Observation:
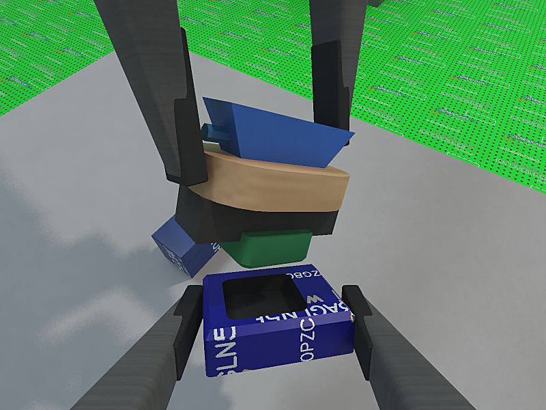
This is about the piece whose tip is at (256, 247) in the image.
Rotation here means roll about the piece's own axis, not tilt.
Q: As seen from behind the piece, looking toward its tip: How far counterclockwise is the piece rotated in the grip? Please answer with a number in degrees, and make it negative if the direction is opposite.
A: -6.3
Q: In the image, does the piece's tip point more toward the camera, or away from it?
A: Away
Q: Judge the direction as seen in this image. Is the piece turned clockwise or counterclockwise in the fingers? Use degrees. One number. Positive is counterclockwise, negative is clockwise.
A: -6.3
